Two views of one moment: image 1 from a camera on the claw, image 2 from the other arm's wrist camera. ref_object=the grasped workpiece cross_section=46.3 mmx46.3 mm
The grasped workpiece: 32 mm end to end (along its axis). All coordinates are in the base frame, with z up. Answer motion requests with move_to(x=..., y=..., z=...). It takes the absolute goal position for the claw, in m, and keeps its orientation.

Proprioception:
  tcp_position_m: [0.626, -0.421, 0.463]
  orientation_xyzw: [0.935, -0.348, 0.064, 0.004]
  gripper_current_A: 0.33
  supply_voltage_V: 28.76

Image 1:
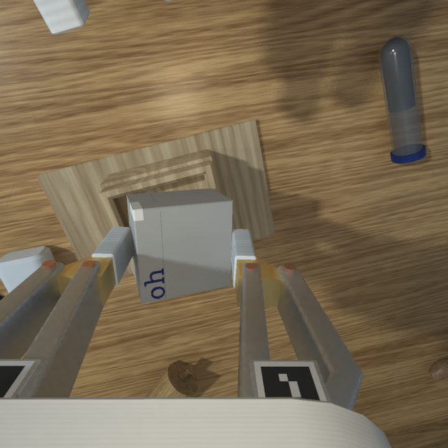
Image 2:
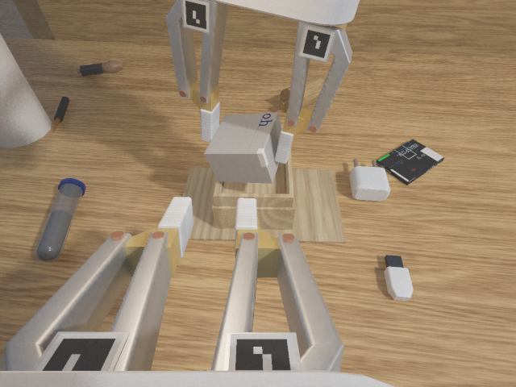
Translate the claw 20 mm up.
move_to(x=0.626, y=-0.421, z=0.483)
